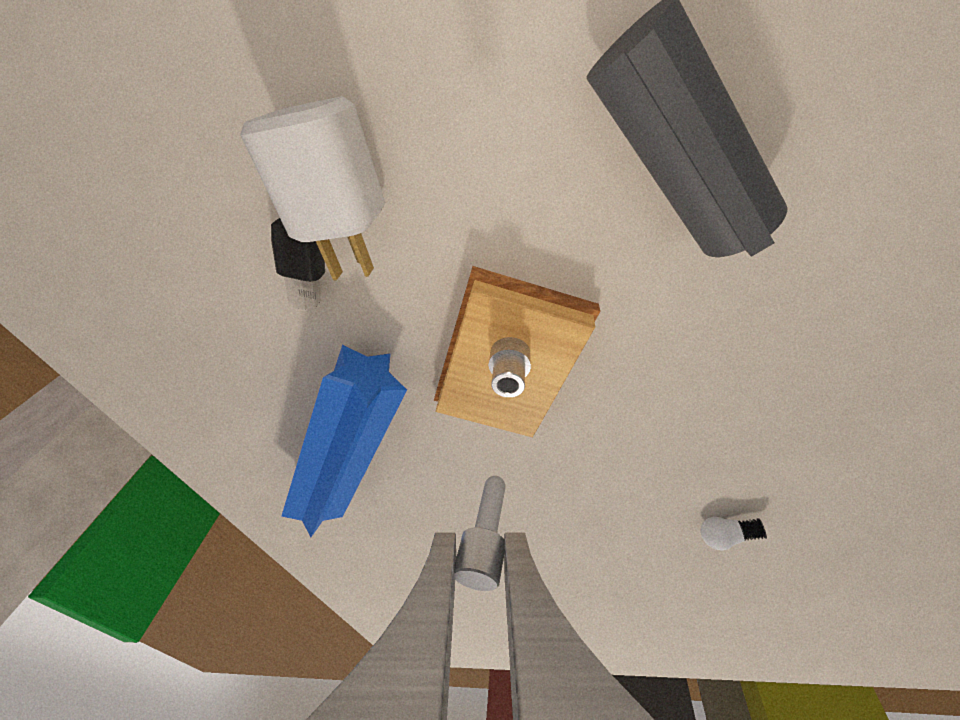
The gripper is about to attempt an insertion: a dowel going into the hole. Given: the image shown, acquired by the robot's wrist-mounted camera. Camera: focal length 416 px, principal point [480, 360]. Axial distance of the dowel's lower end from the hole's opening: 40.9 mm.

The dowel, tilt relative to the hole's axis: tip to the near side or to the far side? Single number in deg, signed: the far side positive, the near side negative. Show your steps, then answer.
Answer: If it were straight, the dowel would be seen about 55° from end-on
It's seen about 57° from end-on
Its tail end leans 57 - 55 = 2° to the far side, so its tip points to the near side
=> -2

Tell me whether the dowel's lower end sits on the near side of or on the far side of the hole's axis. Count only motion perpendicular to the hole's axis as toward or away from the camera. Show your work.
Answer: Tip at [496, 477], hole at [507, 385]
Gap along the axis ≈ 40.9 mm
Pushed straight in, it lands at [504, 387]
Its miss has a component of 2.4 px to the far side
Scale that way ≈ 1.88 px/mm
Offset = 2.4 / 1.88 = 1.3 mm
=> Far side
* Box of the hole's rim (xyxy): [497, 377, 518, 393]
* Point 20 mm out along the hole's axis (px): [505, 424]
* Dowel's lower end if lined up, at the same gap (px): [501, 475]
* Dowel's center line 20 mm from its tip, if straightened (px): [491, 539]
